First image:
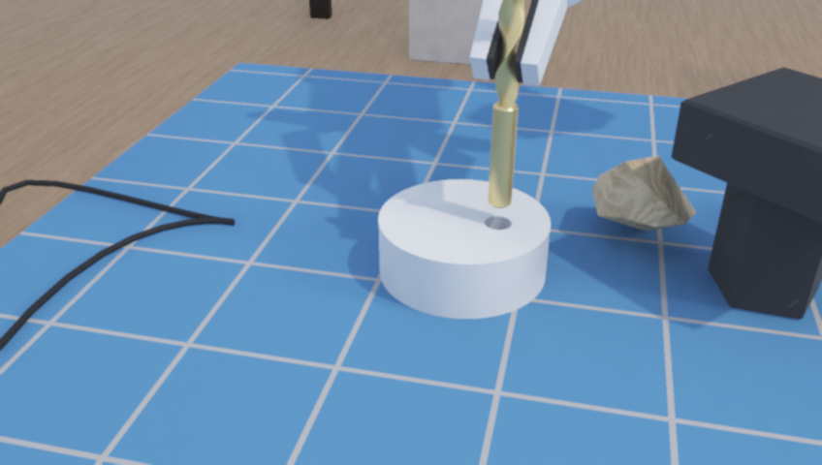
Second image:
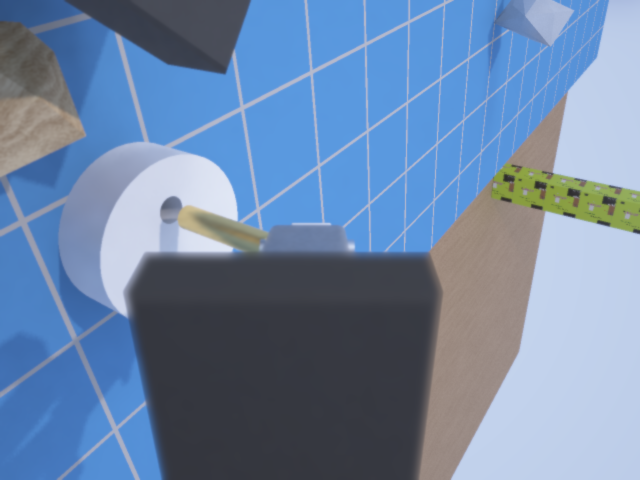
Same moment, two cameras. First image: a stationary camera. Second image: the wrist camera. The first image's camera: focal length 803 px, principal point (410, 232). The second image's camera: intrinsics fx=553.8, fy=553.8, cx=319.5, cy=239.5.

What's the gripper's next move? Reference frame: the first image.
It's lined up and straight, so push it straight in.
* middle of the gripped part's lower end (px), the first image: (499, 203)
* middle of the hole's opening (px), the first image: (498, 222)
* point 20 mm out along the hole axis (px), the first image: (501, 169)
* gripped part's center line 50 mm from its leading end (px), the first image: (508, 56)
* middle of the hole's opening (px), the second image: (171, 210)
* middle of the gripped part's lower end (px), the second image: (185, 216)
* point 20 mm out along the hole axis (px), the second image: (216, 226)
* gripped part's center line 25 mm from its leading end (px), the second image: (245, 238)
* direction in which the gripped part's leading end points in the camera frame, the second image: [-0.82, -0.28, 0.50]
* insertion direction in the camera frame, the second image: [-0.82, -0.28, 0.50]
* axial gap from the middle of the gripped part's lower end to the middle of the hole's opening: 7.1 mm
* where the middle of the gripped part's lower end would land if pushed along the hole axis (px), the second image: (170, 210)
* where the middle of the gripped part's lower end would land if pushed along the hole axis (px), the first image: (498, 222)
